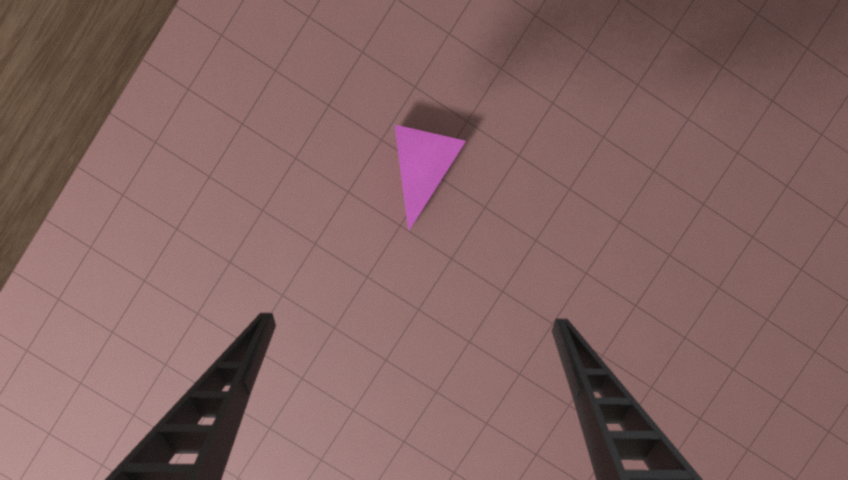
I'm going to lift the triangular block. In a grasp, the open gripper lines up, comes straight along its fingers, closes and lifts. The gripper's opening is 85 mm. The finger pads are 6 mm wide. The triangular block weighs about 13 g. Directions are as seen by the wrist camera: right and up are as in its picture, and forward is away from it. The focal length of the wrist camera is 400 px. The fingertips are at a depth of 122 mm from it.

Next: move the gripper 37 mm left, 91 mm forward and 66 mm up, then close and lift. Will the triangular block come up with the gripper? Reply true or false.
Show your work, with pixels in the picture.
Open fingertips: [268, 160] and [428, 165]
Their height above the table: 7 mm
Way in: a finger hits the triangular block at [433, 181].
Answer: false
